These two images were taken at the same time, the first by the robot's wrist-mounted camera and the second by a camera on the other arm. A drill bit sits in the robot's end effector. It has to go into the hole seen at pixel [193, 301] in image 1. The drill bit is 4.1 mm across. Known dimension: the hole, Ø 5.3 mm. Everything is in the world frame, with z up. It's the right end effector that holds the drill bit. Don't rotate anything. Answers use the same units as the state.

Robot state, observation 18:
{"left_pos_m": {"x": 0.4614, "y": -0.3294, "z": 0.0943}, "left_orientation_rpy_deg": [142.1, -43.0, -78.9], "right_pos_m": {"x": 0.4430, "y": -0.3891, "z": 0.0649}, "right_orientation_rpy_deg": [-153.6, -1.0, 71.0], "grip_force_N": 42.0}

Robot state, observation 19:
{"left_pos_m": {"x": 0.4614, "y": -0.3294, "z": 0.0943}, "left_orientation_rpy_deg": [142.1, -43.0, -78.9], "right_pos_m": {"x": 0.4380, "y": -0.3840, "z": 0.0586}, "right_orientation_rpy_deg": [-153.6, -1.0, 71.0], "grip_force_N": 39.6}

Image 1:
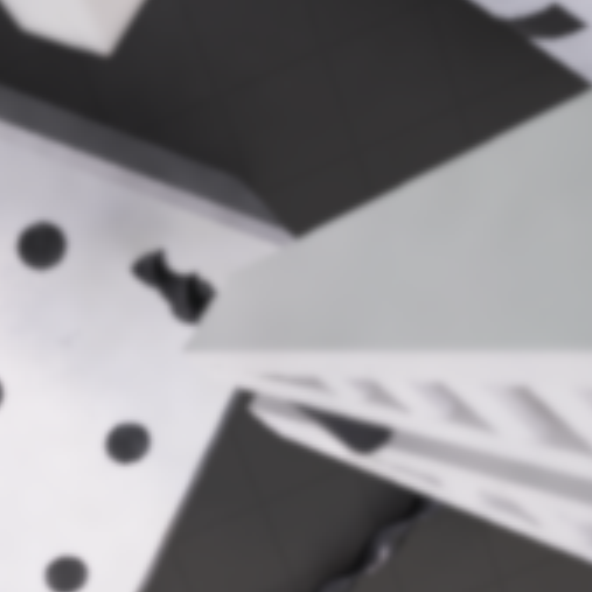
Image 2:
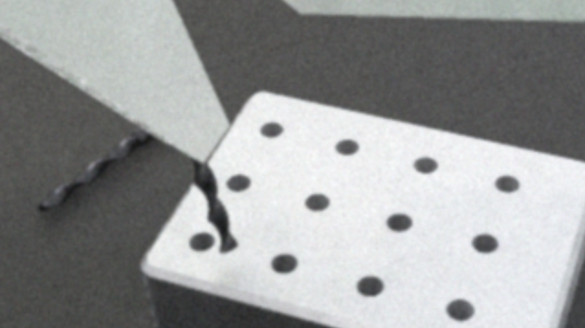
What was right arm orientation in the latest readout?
[-153.6, -1.0, 71.0]
